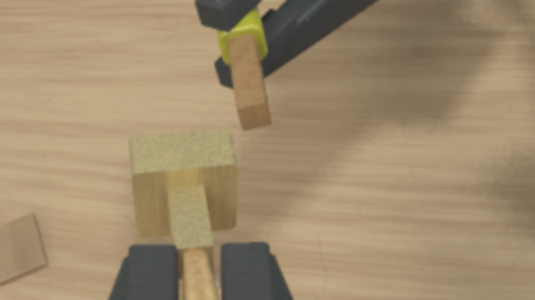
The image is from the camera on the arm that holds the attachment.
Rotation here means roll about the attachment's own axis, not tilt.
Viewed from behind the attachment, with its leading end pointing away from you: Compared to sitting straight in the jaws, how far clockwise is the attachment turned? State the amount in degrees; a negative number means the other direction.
0

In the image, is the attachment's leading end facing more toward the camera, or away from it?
Away
